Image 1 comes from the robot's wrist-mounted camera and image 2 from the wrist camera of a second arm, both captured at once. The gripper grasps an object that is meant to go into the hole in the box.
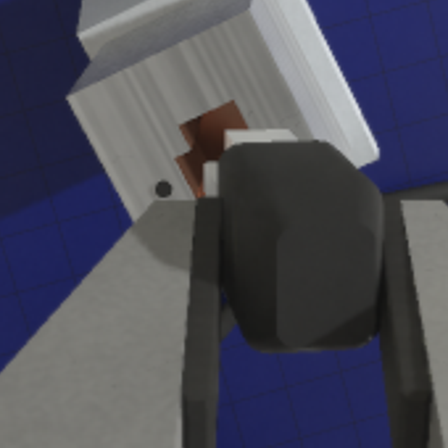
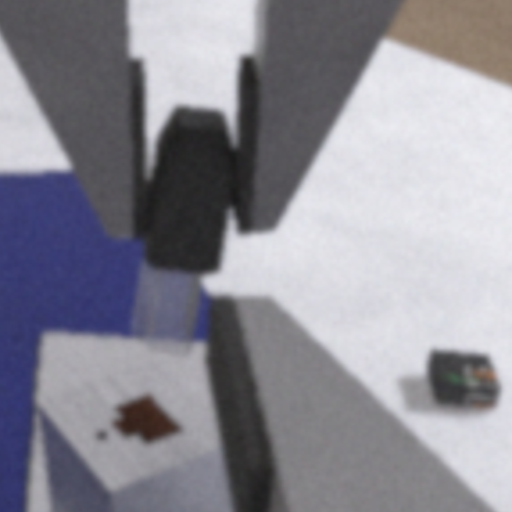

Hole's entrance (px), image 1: [229, 158]
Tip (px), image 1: [256, 183]
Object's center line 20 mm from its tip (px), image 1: [288, 230]
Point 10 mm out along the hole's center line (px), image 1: [223, 185]
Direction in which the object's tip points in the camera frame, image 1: [-0.15, -0.16, 0.98]
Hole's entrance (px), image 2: [147, 418]
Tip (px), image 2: [166, 338]
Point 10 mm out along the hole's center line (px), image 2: [144, 370]
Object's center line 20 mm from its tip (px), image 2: [184, 224]
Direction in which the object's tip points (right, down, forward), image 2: [-0.10, 0.91, 0.39]
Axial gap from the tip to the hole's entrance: 15 mm
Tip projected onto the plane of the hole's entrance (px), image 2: [170, 410]
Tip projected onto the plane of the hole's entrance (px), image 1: [263, 143]
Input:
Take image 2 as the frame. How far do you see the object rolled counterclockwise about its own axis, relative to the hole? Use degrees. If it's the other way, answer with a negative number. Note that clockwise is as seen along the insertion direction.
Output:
-26
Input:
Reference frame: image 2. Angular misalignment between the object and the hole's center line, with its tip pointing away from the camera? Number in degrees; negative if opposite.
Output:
-6
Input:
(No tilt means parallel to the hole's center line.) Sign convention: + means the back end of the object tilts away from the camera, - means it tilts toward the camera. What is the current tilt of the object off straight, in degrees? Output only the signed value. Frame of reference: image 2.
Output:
+6
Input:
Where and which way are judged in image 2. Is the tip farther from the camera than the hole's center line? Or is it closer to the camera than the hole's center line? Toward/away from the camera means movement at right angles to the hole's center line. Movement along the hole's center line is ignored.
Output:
Farther
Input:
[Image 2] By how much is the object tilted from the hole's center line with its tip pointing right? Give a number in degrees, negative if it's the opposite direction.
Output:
-11
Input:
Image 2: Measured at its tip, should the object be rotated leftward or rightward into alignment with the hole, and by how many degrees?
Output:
Rightward, 11°
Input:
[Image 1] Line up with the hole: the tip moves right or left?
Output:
Left
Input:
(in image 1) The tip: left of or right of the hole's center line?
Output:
Right
